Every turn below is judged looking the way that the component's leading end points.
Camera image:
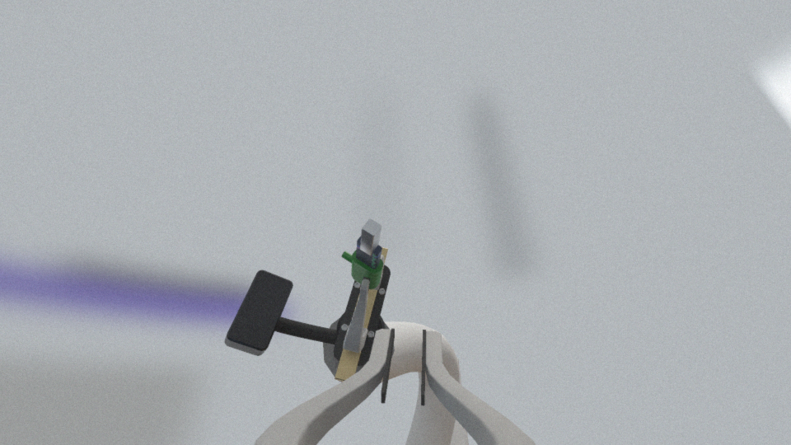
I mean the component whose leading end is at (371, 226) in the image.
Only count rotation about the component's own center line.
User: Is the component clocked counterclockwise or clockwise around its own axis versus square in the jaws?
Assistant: counterclockwise
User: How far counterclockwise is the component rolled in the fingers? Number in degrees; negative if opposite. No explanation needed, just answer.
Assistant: 19
